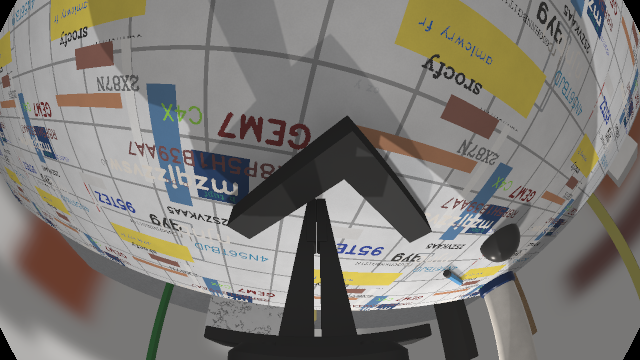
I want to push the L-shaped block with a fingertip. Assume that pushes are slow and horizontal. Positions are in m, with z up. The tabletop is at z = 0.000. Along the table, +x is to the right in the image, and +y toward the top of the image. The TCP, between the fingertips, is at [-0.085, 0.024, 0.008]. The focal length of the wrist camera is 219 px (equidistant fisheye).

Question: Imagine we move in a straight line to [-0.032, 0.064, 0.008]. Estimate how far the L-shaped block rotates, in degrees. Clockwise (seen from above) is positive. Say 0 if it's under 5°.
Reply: 0

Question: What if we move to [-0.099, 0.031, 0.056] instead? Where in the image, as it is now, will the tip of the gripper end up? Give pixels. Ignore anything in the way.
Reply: [287, 267]
